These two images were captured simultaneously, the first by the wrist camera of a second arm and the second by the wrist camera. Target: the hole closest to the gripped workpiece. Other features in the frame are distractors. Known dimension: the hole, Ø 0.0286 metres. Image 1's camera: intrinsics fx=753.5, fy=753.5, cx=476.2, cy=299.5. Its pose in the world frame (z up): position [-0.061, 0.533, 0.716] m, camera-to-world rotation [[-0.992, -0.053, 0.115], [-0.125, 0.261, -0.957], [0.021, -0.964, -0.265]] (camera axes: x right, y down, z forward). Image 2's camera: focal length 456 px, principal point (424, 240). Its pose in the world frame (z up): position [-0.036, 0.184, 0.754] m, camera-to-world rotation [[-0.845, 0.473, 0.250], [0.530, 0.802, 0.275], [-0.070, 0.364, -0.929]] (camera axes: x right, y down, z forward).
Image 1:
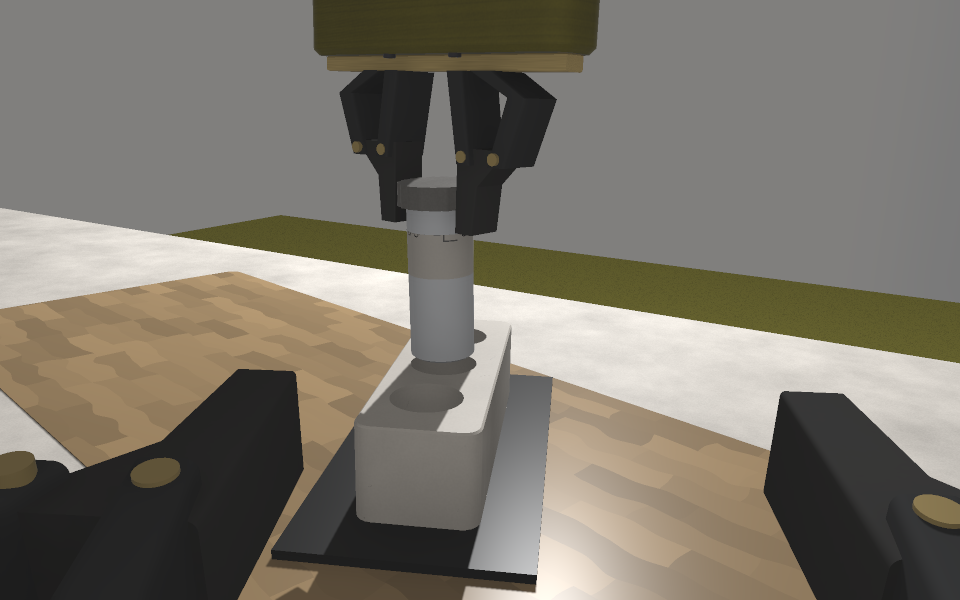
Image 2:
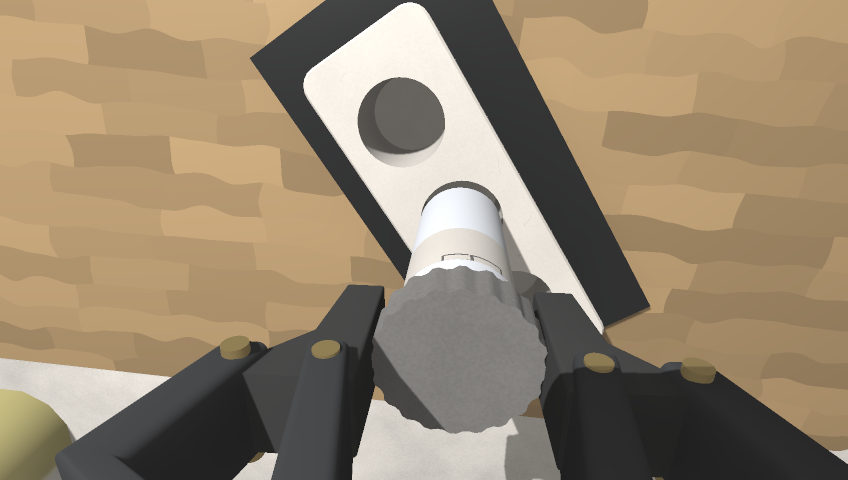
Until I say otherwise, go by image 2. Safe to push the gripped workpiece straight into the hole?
Yes. It's lined up and straight, so push it straight in.
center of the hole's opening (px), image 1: (443, 363)
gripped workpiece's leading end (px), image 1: (442, 352)
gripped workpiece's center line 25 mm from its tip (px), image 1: (441, 297)
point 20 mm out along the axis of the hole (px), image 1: (444, 318)
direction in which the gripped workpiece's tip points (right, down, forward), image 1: [0.01, 0.96, 0.28]
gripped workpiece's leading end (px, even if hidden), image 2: (460, 225)
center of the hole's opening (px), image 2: (461, 220)
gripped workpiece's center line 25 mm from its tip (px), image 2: (459, 257)
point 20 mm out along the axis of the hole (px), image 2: (462, 242)
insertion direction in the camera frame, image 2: [0.07, -0.36, 0.93]
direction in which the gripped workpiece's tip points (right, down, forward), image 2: [0.08, -0.40, 0.91]
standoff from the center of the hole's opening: 5 mm
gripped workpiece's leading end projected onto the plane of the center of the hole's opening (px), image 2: (460, 220)
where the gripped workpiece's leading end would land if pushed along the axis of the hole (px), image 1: (442, 362)
